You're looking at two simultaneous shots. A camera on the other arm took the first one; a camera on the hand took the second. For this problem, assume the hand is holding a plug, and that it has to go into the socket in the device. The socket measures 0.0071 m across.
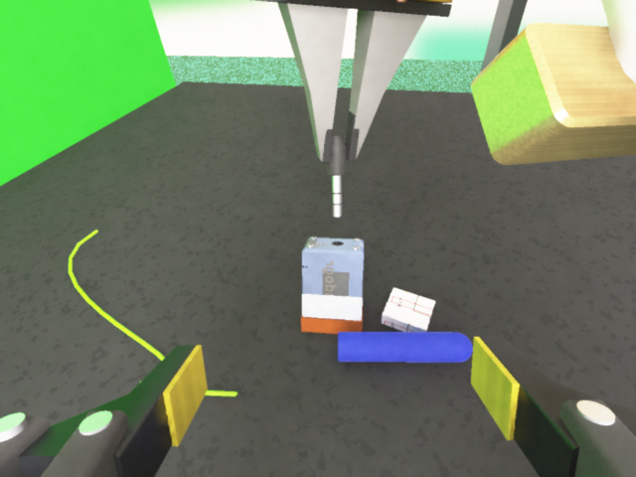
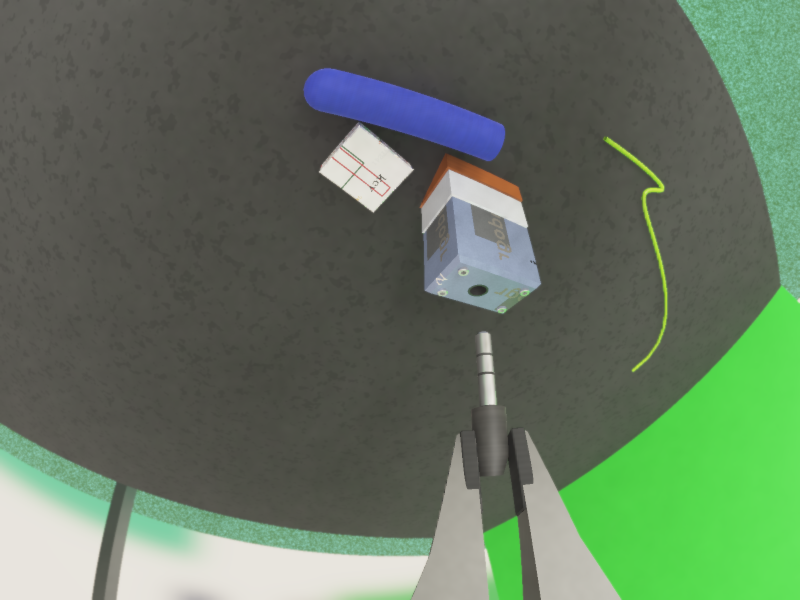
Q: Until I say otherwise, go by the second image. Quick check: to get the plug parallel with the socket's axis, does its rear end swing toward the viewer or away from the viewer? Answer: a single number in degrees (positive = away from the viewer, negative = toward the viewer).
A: -4
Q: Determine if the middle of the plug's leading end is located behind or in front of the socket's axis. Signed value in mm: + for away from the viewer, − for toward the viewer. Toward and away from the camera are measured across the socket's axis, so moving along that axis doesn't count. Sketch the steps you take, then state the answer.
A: The second image: tip at (482, 333), socket at (478, 290)
The first image: tip at (337, 216), socket at (337, 243)
Let g be the gap along the axis, d the offset away from the second image's camera, and s the offset to the right in the second image
s ≈ -0.1 mm
In the second image it looks 17.1 mm out along the axis: 0.84 g + 0.55 d = 17.1
In the first image it looks -0.4 mm across the axis (right is positive): -0.57 d - 0.82 s = -0.4
Solving: g = 19.8 mm, d = 0.8 mm
Answer: 0.8
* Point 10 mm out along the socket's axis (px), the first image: (337, 230)
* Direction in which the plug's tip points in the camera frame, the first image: [0.03, 0.96, 0.28]
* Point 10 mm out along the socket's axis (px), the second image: (480, 311)
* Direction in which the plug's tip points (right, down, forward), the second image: [0.01, -0.88, 0.48]
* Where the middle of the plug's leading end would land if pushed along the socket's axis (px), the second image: (478, 291)
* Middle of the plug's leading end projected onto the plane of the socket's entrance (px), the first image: (336, 243)
